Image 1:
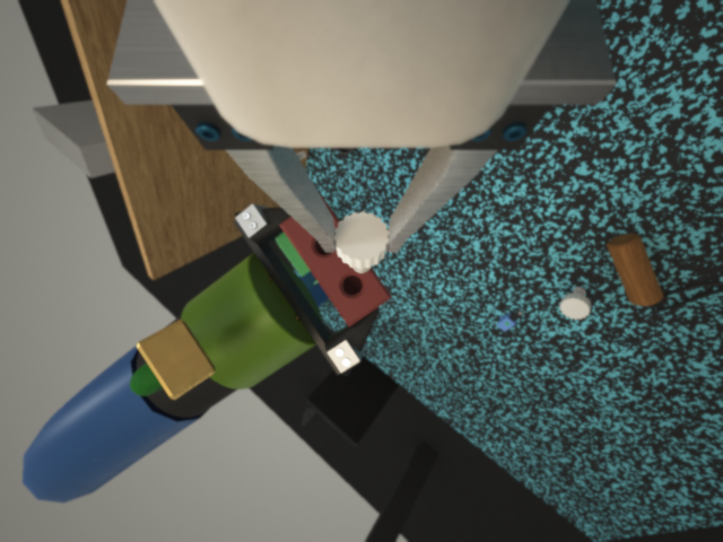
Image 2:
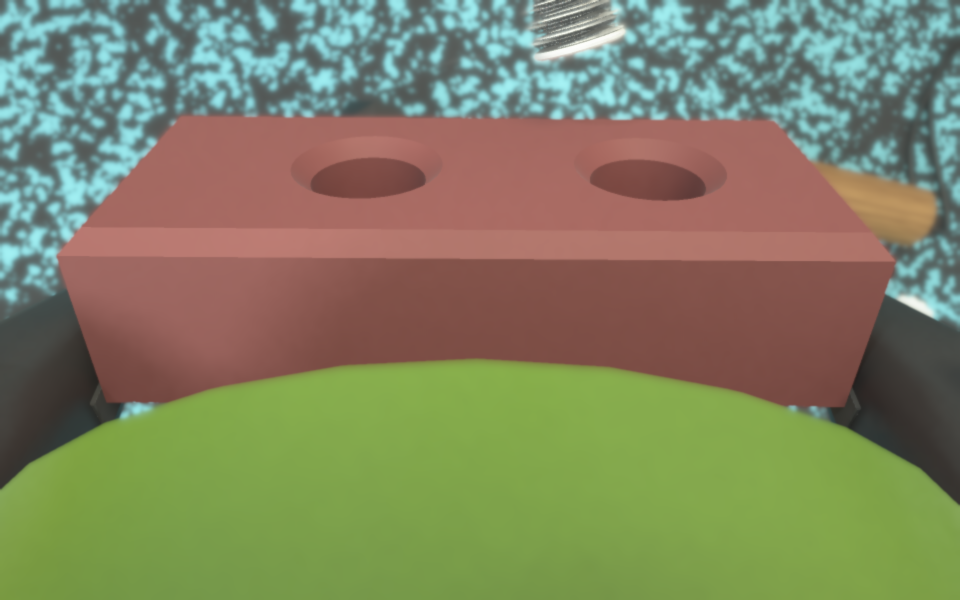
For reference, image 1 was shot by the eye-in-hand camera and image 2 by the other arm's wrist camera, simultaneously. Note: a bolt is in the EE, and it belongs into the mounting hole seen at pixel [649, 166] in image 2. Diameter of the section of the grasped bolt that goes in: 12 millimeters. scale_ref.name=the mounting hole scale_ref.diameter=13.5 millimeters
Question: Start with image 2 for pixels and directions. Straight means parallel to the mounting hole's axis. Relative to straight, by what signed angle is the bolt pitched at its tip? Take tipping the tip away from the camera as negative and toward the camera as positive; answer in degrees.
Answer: +9°

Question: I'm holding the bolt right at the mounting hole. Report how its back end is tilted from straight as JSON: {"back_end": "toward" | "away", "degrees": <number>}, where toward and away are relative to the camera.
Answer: {"back_end": "away", "degrees": 9}

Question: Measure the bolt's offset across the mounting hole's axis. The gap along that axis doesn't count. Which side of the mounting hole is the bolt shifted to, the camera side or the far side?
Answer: The far side, 11 mm.

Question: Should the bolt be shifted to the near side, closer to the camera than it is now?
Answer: Yes
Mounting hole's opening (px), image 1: [352, 285]
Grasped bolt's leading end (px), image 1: [361, 264]
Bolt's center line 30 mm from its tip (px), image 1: [361, 243]
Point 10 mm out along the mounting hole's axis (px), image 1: [351, 286]
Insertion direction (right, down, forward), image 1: [0.01, 0.03, 1.00]
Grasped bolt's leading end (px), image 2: [580, 48]
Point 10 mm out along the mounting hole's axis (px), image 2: [661, 81]
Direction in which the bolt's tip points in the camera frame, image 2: [0.28, 0.89, 0.35]
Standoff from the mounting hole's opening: 10 mm
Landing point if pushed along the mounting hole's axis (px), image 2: [573, 125]
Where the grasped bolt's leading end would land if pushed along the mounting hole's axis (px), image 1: [361, 265]

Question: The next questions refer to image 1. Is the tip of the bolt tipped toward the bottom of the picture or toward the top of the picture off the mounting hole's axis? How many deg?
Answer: Down, 21°

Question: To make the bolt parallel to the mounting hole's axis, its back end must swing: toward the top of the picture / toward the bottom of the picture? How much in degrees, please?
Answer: Down, 21°
